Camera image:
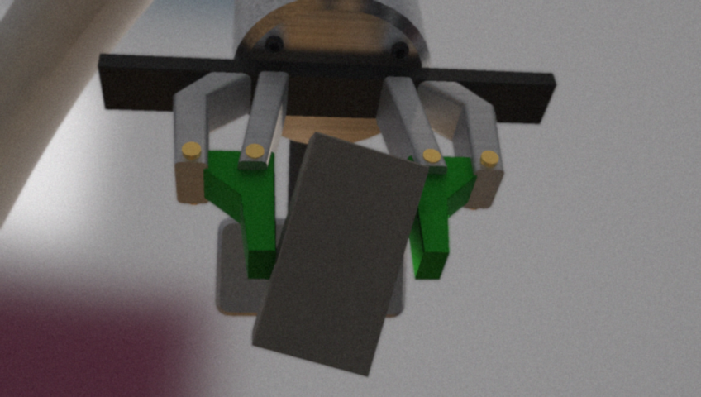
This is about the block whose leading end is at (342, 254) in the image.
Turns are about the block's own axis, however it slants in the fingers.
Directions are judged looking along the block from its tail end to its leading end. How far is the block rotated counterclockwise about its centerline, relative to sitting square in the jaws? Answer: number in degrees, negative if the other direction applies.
16
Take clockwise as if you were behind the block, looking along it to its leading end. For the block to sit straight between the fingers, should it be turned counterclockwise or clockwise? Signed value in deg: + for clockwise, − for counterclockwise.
16
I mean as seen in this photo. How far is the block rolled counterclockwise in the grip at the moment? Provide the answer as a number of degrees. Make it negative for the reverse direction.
-16
